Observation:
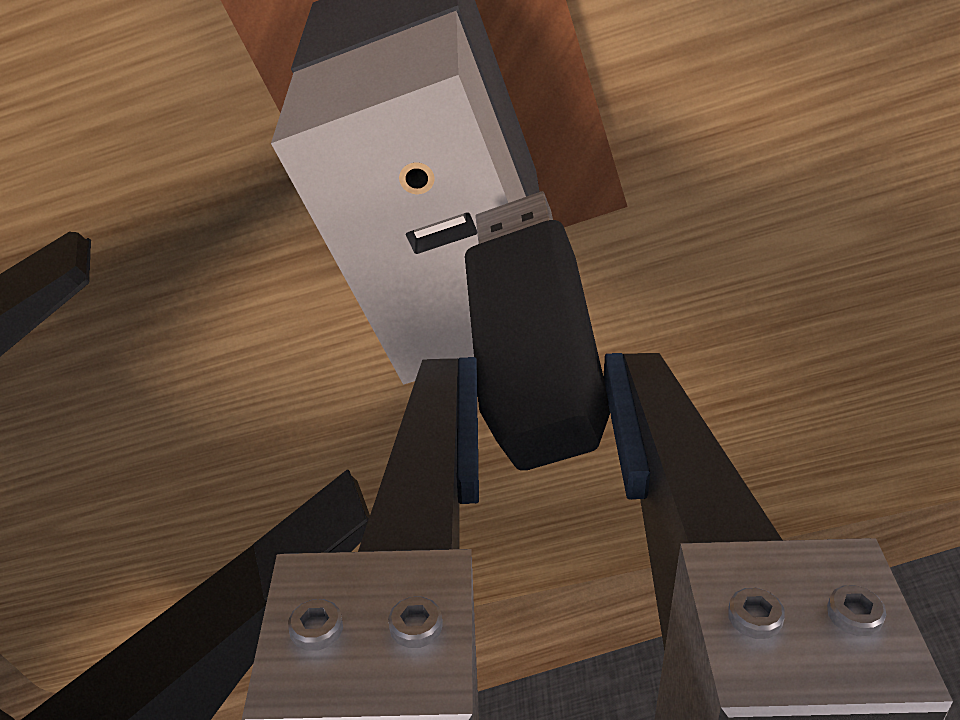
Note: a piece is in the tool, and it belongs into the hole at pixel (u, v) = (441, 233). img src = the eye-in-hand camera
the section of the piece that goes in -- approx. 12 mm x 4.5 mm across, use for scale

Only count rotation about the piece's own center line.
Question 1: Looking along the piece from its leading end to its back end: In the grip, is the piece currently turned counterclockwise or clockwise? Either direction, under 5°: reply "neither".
clockwise
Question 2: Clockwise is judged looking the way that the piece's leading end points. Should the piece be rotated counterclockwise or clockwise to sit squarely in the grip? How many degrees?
19° clockwise
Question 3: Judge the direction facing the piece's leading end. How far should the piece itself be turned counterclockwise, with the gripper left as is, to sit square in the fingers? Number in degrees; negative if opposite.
19
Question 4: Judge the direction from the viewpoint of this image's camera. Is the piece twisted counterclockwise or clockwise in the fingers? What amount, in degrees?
19° counterclockwise
